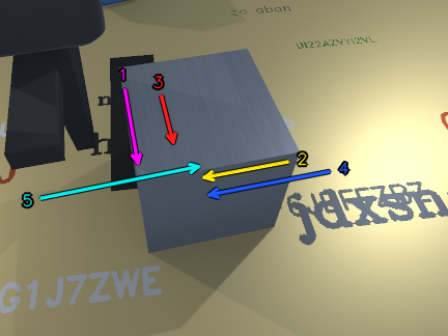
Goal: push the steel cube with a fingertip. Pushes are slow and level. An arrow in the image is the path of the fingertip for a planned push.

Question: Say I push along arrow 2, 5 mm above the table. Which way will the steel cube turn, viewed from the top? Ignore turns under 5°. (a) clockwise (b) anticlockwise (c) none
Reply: c

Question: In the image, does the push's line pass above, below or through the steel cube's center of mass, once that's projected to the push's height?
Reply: Through it

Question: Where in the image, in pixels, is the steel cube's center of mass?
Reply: [198, 149]

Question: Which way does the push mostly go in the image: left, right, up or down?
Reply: left

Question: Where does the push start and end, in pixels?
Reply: From [287, 161] to [204, 177]
